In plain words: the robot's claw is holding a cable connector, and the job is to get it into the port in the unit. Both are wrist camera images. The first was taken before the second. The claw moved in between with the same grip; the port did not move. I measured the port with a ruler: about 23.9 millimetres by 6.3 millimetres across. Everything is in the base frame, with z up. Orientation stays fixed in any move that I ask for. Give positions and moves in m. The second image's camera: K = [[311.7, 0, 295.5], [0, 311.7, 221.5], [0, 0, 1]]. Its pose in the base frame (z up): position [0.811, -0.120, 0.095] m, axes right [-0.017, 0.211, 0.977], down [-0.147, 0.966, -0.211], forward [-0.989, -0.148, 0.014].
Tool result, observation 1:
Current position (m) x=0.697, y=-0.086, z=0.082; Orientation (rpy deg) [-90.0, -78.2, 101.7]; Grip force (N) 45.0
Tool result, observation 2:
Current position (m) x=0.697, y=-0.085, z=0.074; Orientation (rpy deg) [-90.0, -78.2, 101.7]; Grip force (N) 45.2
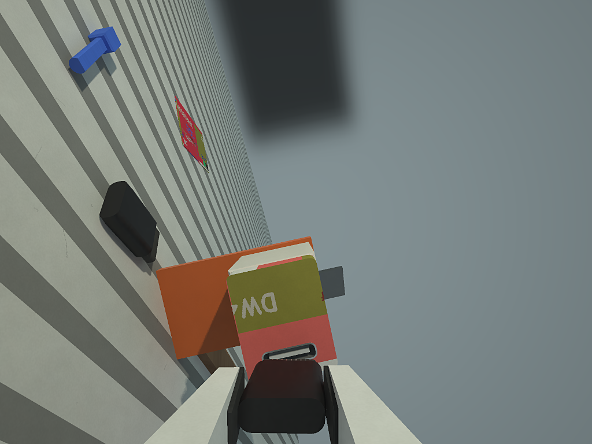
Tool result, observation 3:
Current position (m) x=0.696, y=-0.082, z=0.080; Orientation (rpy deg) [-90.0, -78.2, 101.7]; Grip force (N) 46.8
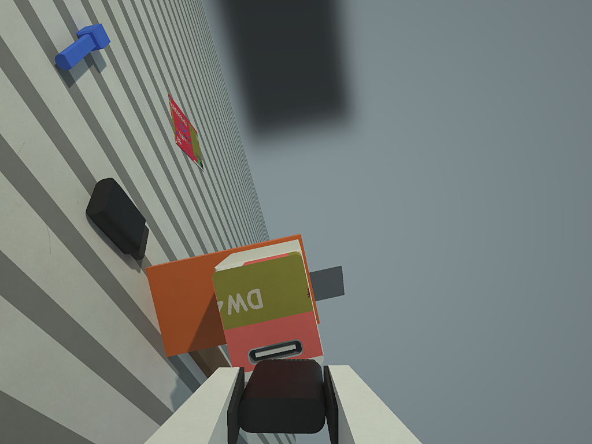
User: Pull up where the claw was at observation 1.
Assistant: x=0.697, y=-0.086, z=0.082
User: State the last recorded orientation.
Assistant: [-90.0, -78.2, 101.7]
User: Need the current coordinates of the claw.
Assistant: x=0.696, y=-0.082, z=0.080
